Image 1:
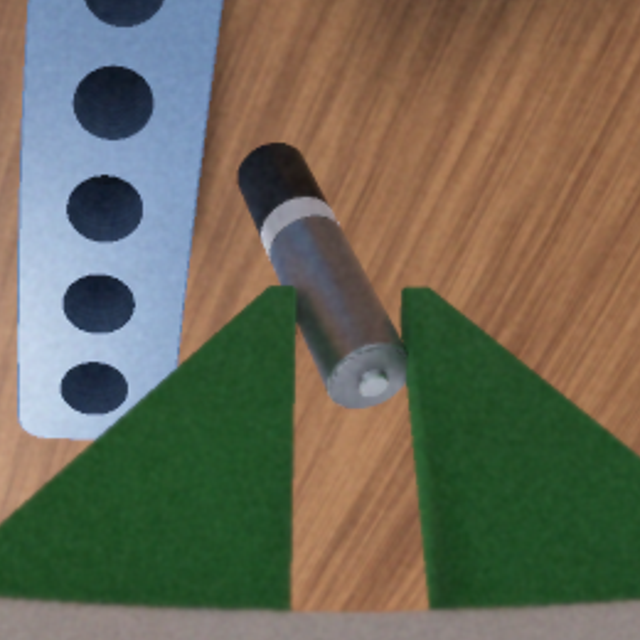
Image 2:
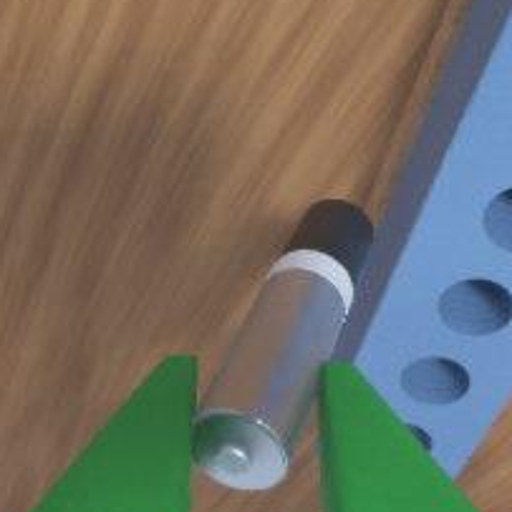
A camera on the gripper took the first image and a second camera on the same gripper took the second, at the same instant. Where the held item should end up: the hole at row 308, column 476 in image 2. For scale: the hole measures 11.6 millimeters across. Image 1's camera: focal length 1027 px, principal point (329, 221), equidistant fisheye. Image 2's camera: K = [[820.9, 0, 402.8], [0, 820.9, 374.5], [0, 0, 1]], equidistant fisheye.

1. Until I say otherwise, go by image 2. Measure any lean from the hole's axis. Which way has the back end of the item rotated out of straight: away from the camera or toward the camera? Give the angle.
Toward the camera, 7.6°

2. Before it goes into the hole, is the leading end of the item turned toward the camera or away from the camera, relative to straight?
away

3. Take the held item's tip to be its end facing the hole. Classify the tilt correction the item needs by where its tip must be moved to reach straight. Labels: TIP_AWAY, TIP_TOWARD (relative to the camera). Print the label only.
TIP_TOWARD

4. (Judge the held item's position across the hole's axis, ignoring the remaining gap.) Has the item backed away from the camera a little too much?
No

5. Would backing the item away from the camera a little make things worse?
No

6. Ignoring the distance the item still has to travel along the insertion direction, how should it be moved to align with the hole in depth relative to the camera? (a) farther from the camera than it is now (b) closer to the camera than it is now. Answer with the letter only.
a

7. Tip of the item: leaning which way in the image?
Right

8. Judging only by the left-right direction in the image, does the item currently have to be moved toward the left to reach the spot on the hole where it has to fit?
No

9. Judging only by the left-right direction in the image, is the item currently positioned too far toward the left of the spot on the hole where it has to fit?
Yes
